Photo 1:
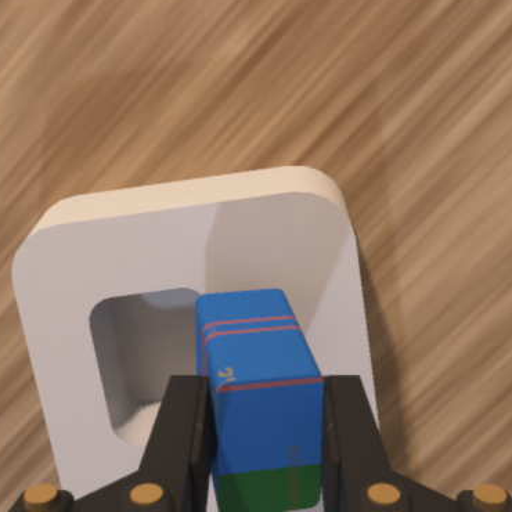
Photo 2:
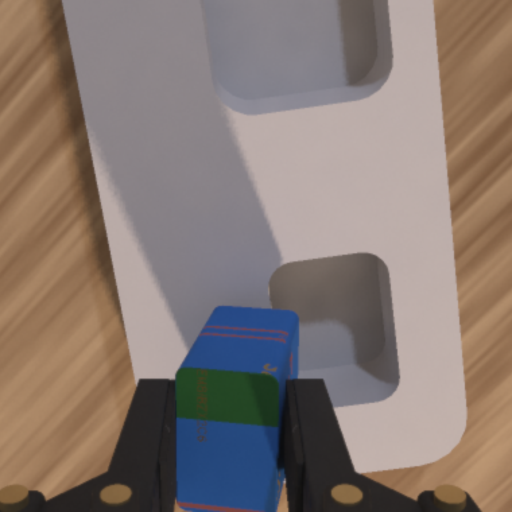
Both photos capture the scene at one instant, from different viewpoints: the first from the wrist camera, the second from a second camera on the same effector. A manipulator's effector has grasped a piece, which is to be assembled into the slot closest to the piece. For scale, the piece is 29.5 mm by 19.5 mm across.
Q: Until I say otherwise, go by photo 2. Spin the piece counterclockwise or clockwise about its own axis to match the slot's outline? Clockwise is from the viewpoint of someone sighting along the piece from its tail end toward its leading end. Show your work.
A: Across its leading end, its midline runs from (212, 366) to (298, 373)
Matched to the slot, that would run from (213, 372) to (297, 367)
So it's rolled about 8° clockwise
Answer: Counterclockwise
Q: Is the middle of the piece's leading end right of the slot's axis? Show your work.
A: Leading end at (255, 369), slot at (335, 333)
Gap along the axis ≈ 4.7 mm
Pushed straight in, it lands at (254, 360)
Its miss has a component of 83.7 px left
Scale that way ≈ 4.37 px/mm
Offset = 83.7 / 4.37 = 19.2 mm
Answer: No
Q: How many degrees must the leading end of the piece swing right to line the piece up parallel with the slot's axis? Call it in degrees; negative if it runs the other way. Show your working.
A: Leading end at (255, 369)
30 mm back along its center line: (230, 433)
If it were straight, that would be at (259, 443)
The difference has a component of 26.9 px left
At about 5.22 px/mm, that's 26.9 / 5.22 = 5.2 mm
Its tail end leans asin(5.2 / 30) = 10° that way, so its leading end points right
Answer: -10
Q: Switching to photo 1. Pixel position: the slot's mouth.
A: (159, 368)
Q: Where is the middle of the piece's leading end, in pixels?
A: (240, 351)
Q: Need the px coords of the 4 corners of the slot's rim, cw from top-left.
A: (83, 301), (206, 284), (232, 433), (116, 448)
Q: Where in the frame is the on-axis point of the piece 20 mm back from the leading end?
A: (256, 403)
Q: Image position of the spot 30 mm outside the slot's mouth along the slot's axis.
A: (142, 444)
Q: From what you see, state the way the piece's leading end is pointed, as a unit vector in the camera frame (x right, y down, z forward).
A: [-0.18, -0.33, 0.93]
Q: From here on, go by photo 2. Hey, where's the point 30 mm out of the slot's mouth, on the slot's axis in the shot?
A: (352, 399)
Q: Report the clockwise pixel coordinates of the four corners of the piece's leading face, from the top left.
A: (212, 304), (299, 310), (296, 434), (212, 426)
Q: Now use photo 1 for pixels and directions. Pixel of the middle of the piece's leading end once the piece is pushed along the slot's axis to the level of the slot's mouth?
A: (241, 341)
